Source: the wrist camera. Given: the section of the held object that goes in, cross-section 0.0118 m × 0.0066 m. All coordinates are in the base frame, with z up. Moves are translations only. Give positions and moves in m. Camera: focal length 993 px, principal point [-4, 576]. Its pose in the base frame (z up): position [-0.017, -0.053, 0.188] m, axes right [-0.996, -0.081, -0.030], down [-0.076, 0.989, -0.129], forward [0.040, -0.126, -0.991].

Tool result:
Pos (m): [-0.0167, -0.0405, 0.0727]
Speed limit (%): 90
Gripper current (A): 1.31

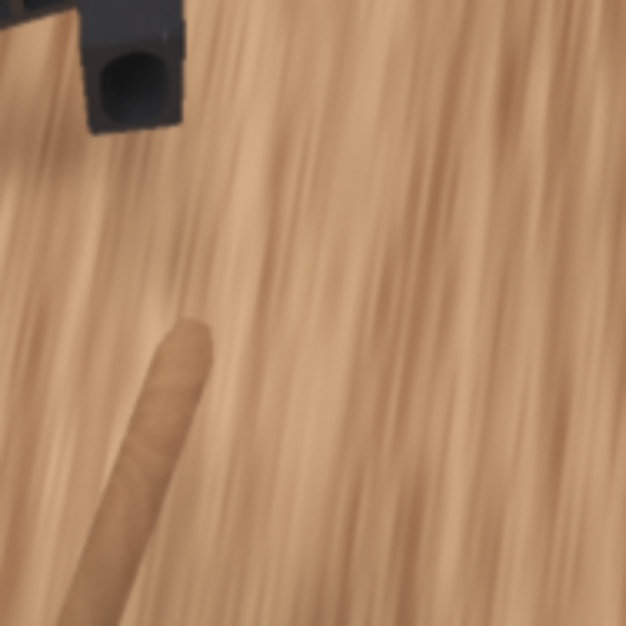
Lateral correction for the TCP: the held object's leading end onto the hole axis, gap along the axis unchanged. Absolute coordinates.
[-0.0112, -0.0400, 0.0737]

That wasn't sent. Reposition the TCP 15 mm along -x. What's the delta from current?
[-0.0150, 0.0000, 0.0000]
